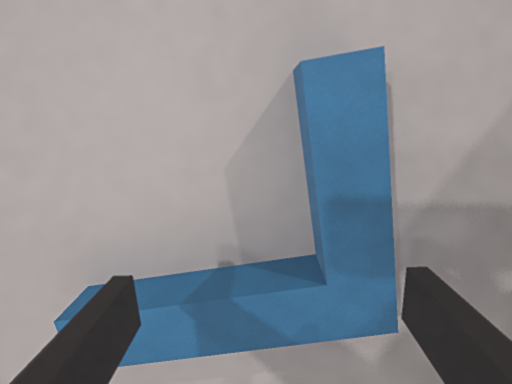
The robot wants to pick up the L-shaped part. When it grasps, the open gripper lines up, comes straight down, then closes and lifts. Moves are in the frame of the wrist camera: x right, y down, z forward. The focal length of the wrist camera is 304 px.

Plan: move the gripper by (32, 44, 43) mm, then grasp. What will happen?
The fingers miss it, and close on air.

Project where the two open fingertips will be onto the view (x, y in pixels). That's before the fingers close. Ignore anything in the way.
(246, 364) and (429, 360)

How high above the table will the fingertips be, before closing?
18 mm
